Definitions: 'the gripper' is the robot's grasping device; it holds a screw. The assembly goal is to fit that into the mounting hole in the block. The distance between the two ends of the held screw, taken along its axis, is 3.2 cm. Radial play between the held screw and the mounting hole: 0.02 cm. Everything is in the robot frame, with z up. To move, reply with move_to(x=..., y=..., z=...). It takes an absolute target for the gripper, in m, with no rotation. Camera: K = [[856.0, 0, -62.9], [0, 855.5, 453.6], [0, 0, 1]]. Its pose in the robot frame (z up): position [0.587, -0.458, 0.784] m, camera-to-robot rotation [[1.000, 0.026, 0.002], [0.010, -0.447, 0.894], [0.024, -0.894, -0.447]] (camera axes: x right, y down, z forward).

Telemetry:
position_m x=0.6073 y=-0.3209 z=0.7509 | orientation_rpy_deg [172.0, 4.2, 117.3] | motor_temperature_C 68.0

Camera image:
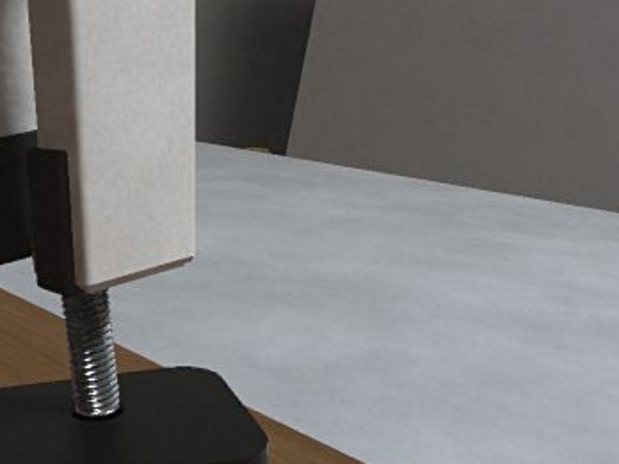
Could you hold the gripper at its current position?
move_to(x=0.6073, y=-0.3209, z=0.7509)
